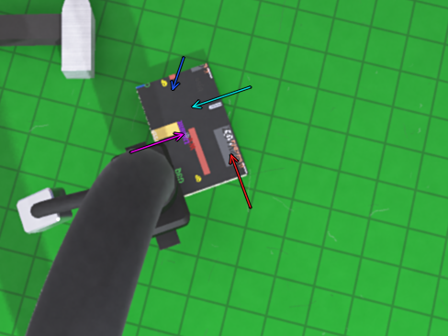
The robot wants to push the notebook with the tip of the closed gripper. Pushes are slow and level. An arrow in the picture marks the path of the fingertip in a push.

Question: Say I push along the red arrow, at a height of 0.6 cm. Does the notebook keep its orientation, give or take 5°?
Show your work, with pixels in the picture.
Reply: The push goes from [250, 207] to [231, 155].
In the picture, it goes mostly up.
The center of mass is at [191, 130].
The push's line passes right of the center of mass.
Pushing up, right of the center of mass, turns it counterclockwise.
Answer: No
